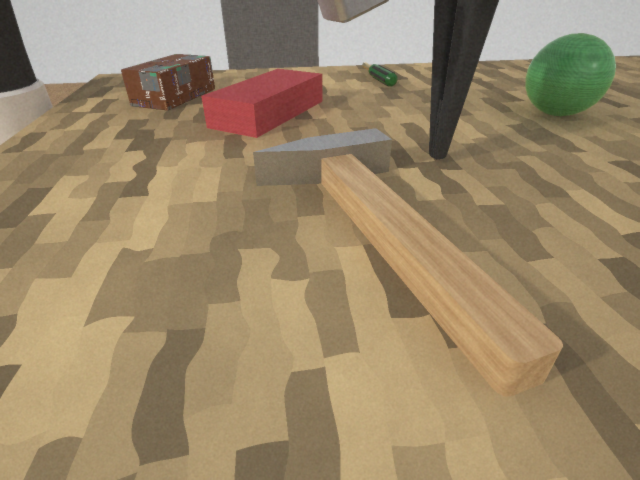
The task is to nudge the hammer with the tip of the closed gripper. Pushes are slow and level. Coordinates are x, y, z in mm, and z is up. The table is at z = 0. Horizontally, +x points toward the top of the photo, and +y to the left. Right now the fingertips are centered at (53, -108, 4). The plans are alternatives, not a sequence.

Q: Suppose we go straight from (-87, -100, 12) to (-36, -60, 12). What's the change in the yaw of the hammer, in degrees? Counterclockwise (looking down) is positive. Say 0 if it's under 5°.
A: -11

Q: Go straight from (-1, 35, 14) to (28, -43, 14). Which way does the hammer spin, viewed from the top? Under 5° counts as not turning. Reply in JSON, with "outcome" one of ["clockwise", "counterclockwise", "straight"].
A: {"outcome": "straight"}

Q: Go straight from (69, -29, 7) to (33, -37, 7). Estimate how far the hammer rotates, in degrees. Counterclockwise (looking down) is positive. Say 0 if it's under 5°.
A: 0

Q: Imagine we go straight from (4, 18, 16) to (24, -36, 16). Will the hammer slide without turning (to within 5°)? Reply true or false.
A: true

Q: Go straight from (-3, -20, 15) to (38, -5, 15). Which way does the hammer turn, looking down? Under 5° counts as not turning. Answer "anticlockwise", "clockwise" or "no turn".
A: clockwise

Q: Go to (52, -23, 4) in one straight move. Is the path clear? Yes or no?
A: No

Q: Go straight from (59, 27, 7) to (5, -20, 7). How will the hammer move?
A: It slides, and turns counterclockwise by about 35° (seen from above).

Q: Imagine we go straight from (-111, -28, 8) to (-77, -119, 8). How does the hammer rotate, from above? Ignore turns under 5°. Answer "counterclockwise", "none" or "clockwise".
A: counterclockwise

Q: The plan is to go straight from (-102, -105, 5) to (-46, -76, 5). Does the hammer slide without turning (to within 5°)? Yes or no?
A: Yes

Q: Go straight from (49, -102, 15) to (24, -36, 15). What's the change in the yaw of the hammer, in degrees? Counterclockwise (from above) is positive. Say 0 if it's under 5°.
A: 0
